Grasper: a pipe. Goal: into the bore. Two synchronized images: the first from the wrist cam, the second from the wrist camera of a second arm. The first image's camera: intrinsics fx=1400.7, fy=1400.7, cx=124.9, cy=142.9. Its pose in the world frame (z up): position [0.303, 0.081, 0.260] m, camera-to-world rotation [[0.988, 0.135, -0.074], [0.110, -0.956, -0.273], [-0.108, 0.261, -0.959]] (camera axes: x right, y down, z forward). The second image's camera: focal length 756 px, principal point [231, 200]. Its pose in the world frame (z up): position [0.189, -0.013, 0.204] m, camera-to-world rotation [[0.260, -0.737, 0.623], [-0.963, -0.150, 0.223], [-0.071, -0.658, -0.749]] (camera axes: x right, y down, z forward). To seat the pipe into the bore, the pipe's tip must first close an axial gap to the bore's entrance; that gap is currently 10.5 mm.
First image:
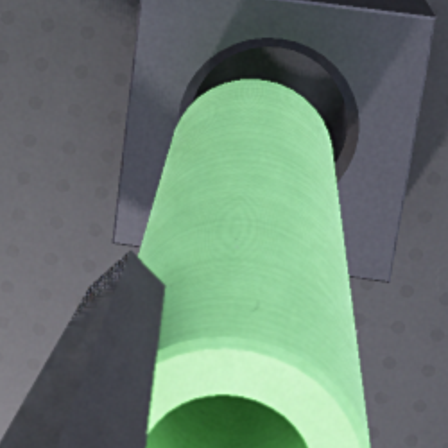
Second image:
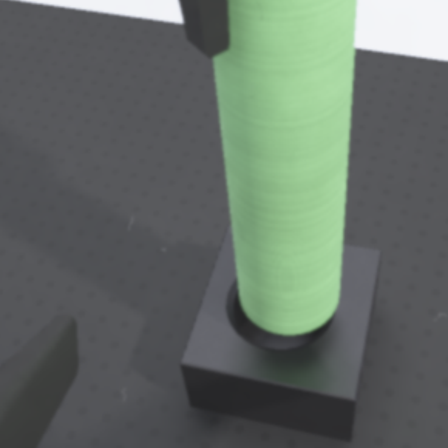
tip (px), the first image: [250, 158]
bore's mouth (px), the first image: [267, 126]
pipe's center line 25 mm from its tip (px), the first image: [247, 202]
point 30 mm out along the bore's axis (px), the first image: [266, 174]
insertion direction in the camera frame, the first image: [0.11, -0.26, 0.96]
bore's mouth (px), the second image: [280, 303]
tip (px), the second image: [289, 291]
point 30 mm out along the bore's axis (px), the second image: [277, 240]
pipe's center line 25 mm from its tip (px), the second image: [287, 236]
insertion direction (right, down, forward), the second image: [0.07, 0.66, 0.75]
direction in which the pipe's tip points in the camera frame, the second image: [0.07, 0.66, 0.75]
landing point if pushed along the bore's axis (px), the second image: [289, 312]
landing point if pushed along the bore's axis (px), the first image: [252, 142]
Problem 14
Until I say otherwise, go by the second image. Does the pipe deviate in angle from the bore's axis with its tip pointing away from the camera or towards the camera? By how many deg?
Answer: 0.0 degrees
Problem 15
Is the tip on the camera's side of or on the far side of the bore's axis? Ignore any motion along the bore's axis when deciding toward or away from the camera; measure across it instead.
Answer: camera's side
